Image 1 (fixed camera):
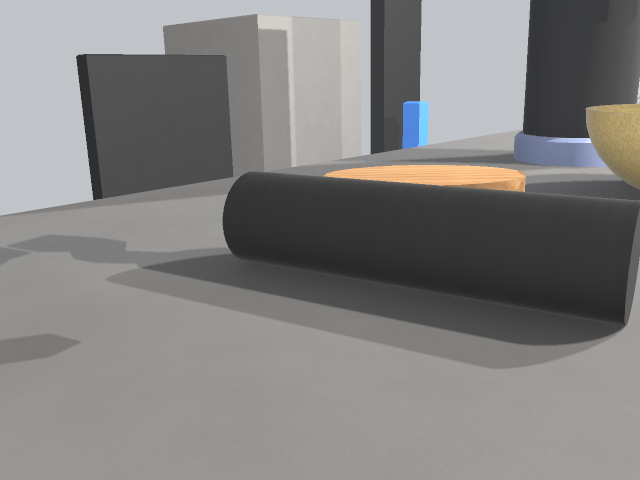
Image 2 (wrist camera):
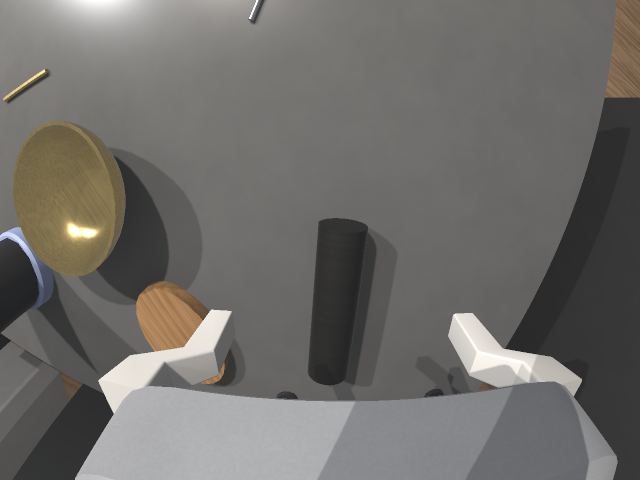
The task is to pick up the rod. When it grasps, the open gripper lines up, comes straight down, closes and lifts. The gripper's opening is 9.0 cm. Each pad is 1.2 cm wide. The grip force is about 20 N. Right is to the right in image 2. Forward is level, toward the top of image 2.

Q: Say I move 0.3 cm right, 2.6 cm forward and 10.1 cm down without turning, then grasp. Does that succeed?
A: No
